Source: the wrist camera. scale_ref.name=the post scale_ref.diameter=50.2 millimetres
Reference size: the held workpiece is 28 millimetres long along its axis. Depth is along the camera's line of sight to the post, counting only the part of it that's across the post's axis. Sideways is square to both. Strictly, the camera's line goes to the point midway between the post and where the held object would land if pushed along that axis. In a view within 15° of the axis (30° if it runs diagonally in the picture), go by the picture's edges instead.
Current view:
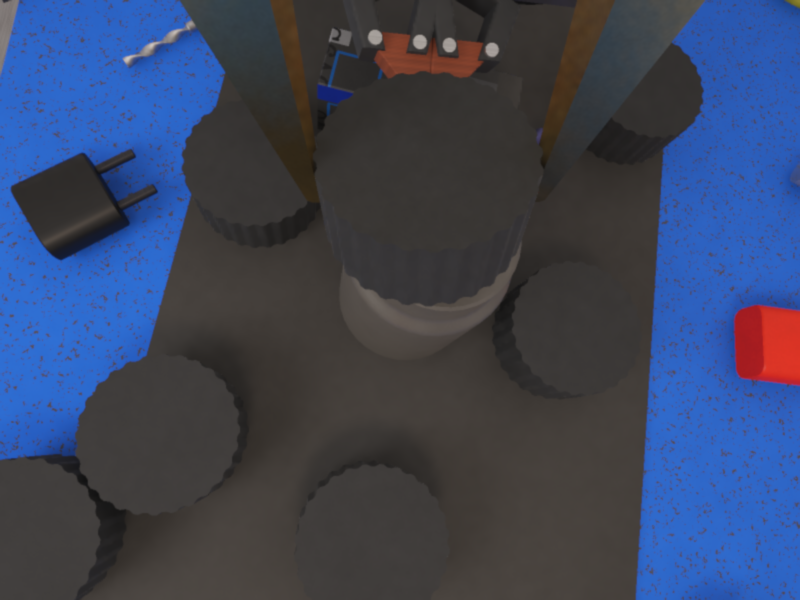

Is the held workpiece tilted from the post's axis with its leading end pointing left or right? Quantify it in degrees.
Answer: 13 deg right
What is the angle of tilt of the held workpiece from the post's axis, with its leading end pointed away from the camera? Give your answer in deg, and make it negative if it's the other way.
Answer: -8
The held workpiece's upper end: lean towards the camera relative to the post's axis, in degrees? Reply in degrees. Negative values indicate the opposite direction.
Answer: -8
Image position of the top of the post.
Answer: (444,231)
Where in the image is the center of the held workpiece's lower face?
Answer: (423,218)
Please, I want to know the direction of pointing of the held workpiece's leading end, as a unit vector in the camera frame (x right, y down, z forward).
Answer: [0.00, 0.44, 0.90]
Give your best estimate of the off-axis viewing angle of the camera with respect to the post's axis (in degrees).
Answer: 23
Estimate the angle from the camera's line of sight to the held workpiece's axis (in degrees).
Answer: 35
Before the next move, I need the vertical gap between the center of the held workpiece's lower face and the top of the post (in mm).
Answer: 9
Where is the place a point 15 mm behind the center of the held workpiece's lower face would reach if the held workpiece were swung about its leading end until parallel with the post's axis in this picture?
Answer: (433,198)
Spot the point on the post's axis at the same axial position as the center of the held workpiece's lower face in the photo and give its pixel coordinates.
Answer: (451,220)
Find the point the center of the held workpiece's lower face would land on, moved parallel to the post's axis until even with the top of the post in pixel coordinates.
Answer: (418,229)
